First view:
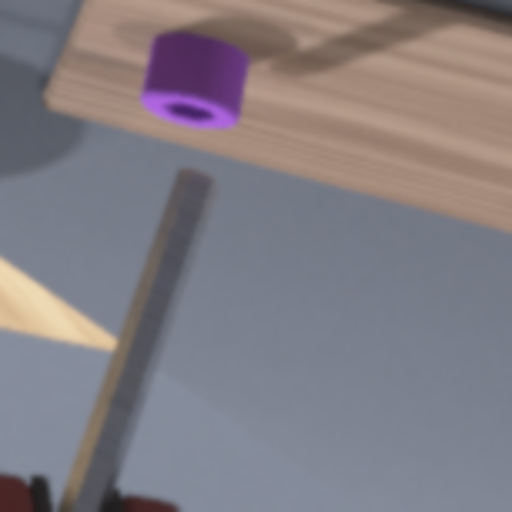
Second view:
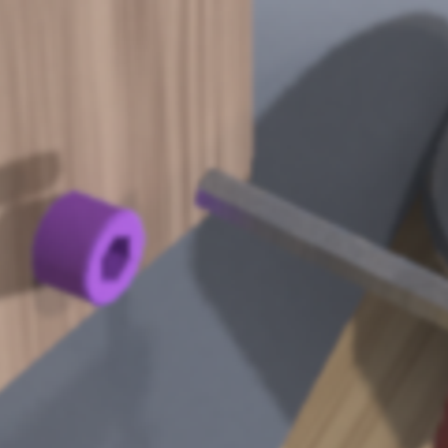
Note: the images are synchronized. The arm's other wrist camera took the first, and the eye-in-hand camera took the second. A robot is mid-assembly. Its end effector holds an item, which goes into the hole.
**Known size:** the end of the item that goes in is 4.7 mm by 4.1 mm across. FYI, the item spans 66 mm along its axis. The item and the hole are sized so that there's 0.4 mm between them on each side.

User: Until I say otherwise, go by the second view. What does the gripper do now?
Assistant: Tilt the item's tail end 5° up in the image and 8° towards the camera, pivoting on its tip. Shift the item 10 mm down in the image and 6 mm towards the camera. Then guide it straight in.
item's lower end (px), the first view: (200, 175)
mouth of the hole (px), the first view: (189, 112)
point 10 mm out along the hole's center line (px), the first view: (171, 207)
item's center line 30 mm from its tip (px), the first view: (102, 452)
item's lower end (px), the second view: (203, 185)
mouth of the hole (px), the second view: (116, 259)
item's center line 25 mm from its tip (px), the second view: (414, 288)
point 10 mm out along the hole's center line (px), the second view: (198, 292)
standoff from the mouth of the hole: 3 mm
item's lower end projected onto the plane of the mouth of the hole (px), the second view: (179, 176)
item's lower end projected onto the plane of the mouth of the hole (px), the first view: (204, 148)
